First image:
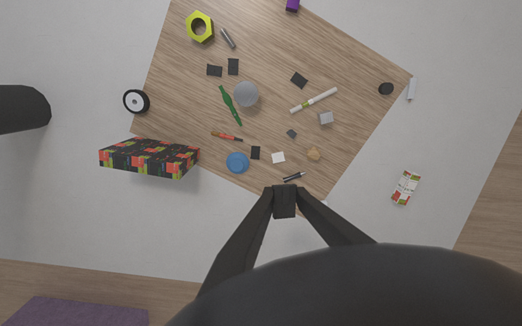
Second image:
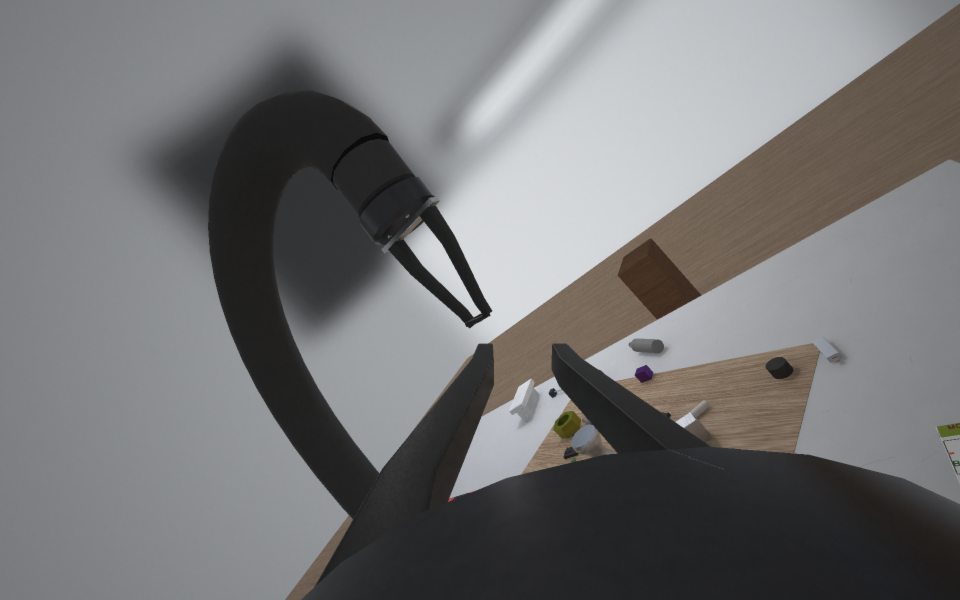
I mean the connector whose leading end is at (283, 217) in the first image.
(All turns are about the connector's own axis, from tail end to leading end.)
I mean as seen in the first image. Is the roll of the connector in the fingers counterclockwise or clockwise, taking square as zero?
counterclockwise

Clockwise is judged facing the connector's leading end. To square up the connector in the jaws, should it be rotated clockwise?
no

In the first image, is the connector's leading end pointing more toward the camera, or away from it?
away
